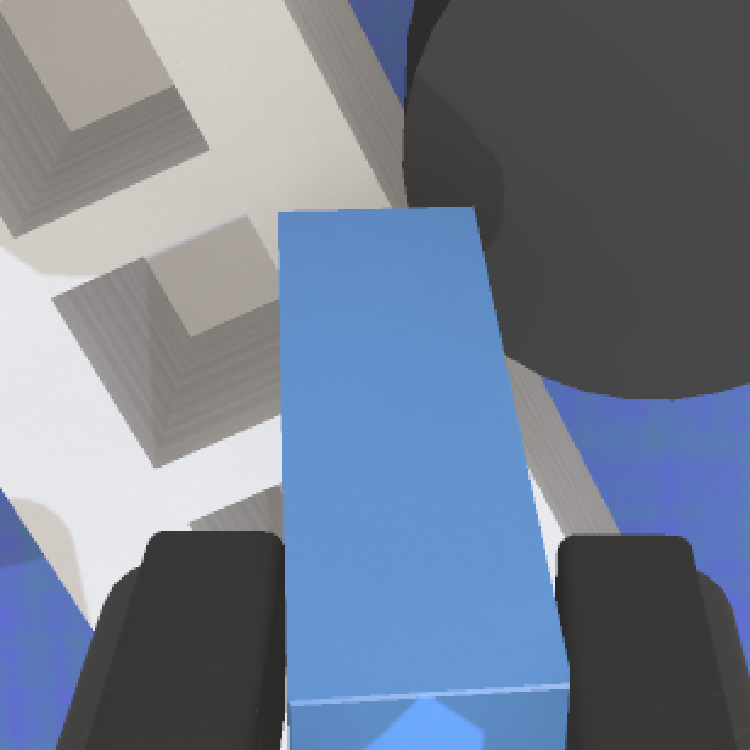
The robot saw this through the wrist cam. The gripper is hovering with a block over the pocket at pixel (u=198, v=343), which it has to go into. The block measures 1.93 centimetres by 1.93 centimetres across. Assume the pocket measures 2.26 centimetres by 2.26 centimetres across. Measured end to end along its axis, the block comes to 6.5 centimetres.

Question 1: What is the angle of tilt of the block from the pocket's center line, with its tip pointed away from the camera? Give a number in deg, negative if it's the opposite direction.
-7
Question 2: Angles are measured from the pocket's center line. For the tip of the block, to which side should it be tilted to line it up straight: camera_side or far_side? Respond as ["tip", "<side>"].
["tip", "far_side"]
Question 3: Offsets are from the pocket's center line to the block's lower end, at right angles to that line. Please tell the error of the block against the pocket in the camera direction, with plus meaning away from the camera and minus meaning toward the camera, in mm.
-11.7 mm
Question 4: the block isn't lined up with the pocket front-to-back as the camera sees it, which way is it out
forward, toward the camera
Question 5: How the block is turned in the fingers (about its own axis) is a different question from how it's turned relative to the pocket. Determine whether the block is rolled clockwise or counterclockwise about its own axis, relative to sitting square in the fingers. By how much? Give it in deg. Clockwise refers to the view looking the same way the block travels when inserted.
0°
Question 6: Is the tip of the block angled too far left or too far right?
Too far left
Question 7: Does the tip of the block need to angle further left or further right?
Further right
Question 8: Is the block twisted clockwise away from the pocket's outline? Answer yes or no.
Yes
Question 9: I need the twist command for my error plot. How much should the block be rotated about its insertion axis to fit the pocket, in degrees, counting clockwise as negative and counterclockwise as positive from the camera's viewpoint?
26°
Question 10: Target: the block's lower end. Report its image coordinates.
(375, 290)
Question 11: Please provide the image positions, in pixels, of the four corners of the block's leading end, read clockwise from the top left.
(277, 210), (473, 205), (467, 364), (280, 372)
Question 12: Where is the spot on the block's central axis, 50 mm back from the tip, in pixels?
(412, 644)
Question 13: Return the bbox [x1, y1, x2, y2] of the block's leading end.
[277, 205, 473, 372]
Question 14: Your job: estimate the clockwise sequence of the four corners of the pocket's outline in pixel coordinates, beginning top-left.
(50, 298), (245, 211), (343, 387), (154, 469)
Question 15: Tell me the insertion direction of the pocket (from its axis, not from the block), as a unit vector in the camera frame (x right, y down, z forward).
[-0.05, -0.34, 0.94]
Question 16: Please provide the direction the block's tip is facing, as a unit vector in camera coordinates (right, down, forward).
[-0.13, -0.46, 0.88]
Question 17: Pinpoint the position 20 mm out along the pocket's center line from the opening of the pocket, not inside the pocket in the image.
(173, 439)
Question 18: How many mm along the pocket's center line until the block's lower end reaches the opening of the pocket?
5.2 mm
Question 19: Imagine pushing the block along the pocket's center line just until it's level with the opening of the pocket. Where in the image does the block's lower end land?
(376, 268)
